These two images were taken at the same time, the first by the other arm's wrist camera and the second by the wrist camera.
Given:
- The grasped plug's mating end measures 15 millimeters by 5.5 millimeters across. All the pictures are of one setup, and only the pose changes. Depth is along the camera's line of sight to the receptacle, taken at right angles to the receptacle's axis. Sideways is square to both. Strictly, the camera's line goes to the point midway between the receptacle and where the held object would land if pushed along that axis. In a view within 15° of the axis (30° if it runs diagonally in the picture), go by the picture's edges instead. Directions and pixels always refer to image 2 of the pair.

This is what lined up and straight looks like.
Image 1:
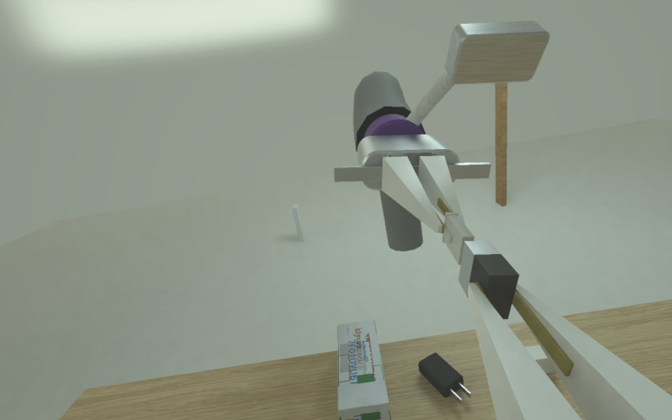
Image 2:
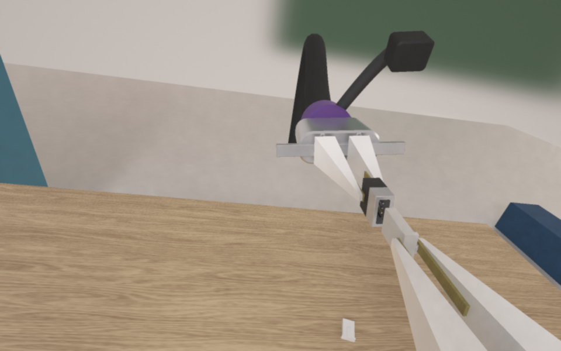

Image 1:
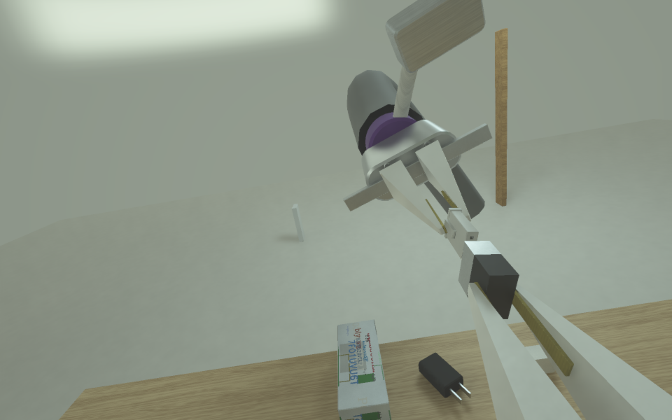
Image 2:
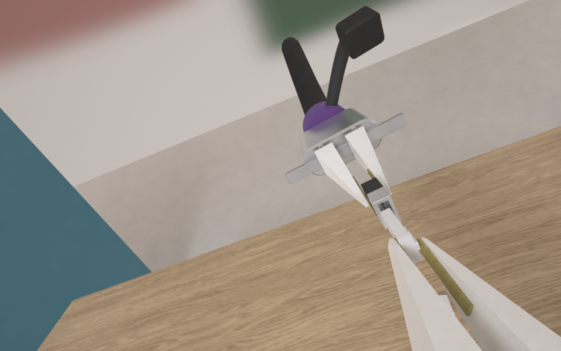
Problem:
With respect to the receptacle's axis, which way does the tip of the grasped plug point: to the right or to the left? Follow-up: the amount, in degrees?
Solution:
0 deg
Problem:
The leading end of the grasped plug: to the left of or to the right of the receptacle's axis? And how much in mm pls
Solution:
left, 1.4 mm
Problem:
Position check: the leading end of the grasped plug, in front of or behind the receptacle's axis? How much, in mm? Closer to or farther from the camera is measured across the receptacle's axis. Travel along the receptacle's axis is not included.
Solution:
in front, 2.1 mm
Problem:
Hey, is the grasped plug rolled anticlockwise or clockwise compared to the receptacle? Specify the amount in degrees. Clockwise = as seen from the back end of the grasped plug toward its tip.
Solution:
anticlockwise, 2 deg
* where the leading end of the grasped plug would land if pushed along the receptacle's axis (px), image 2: (383, 211)

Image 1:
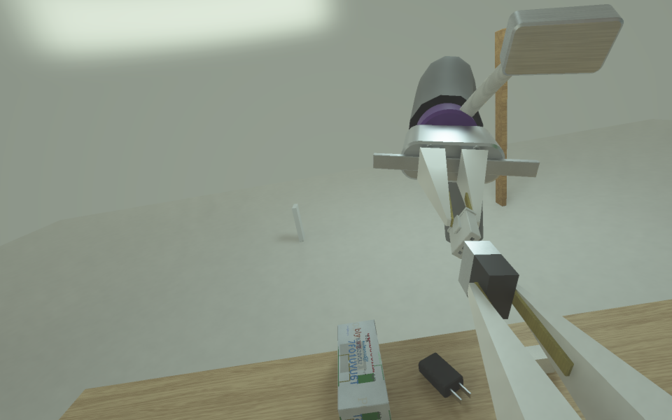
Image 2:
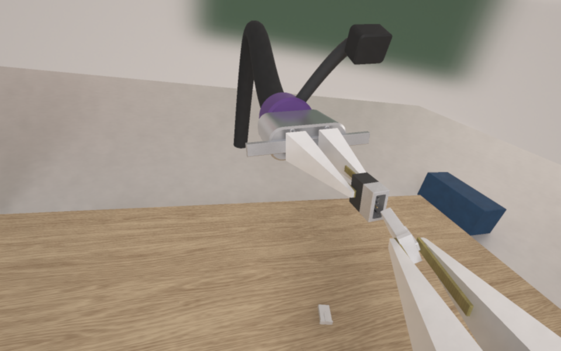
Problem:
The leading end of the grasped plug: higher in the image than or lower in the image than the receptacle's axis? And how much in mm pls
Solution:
lower, 1.2 mm
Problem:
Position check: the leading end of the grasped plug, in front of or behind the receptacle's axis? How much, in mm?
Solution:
in front, 1.0 mm
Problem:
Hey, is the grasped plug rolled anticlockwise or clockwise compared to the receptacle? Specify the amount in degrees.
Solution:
anticlockwise, 27 deg
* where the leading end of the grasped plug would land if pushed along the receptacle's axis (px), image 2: (376, 207)

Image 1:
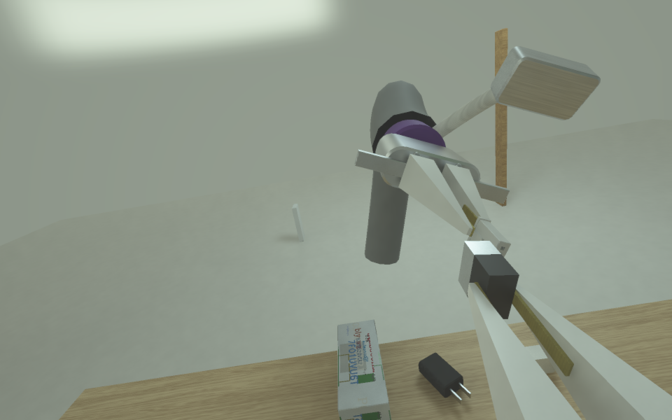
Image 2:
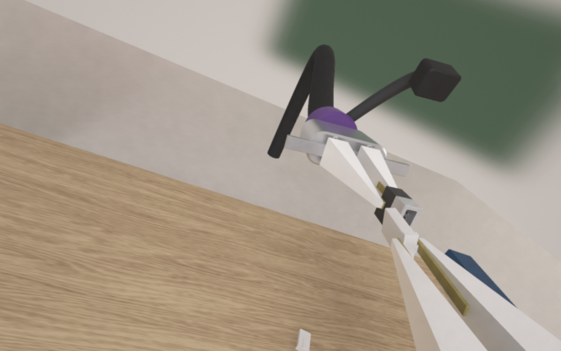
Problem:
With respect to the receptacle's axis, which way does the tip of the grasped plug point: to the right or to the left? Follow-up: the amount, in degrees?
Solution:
right, 2 deg
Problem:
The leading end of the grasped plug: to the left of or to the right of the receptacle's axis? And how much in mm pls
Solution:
left, 6.2 mm
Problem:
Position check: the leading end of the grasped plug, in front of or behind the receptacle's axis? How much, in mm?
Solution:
in front, 9.6 mm
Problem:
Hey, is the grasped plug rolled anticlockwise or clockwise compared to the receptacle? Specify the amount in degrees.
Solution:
anticlockwise, 16 deg
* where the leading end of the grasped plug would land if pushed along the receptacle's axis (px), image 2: (386, 218)

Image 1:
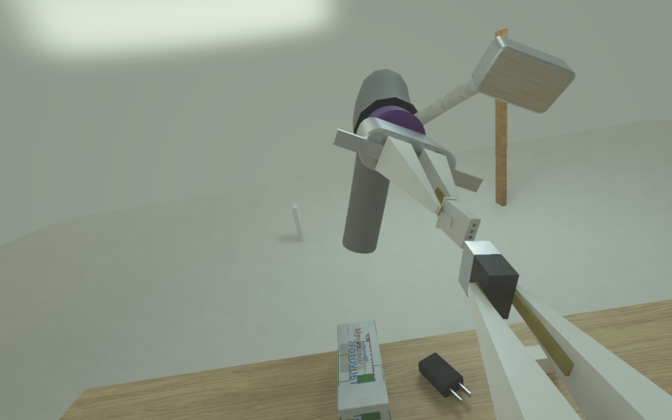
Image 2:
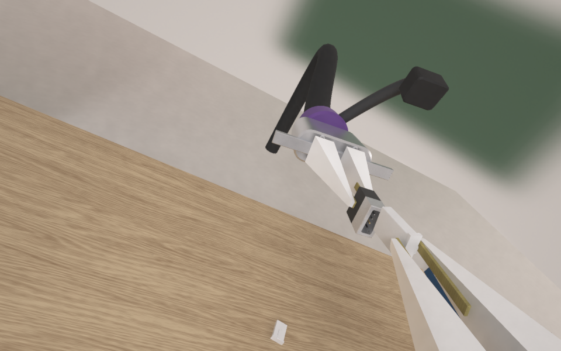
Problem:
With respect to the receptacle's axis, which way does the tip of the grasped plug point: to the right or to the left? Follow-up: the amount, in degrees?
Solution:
left, 7 deg
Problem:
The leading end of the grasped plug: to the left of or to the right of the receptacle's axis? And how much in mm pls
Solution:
right, 5.7 mm
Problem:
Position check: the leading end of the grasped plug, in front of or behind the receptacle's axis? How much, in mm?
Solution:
in front, 6.0 mm
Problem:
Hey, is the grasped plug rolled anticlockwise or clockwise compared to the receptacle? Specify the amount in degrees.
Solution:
anticlockwise, 9 deg
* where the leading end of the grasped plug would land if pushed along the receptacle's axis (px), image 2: (376, 210)

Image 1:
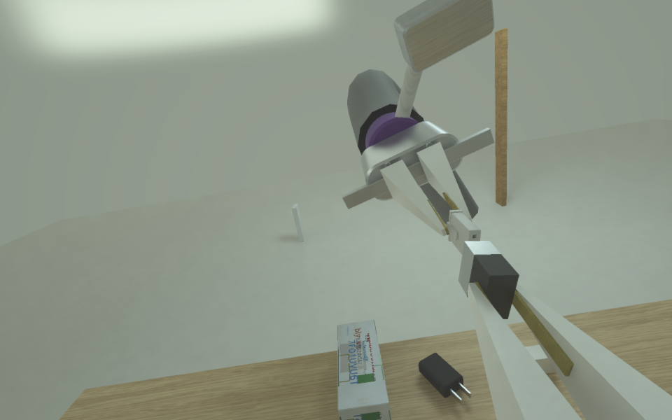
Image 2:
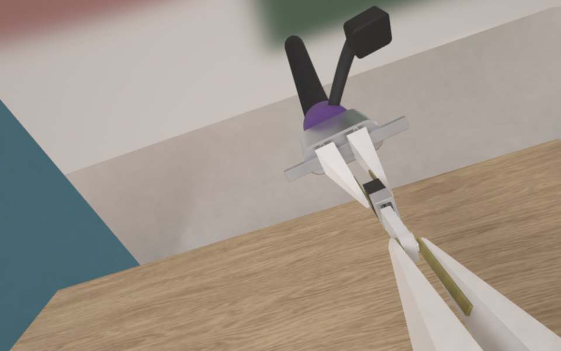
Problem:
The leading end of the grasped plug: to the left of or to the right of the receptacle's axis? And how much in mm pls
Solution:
left, 1.6 mm
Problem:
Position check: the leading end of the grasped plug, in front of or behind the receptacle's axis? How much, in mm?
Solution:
in front, 3.9 mm
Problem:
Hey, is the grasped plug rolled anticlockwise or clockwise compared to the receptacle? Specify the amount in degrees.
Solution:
clockwise, 3 deg
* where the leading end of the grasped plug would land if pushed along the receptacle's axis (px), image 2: (383, 211)
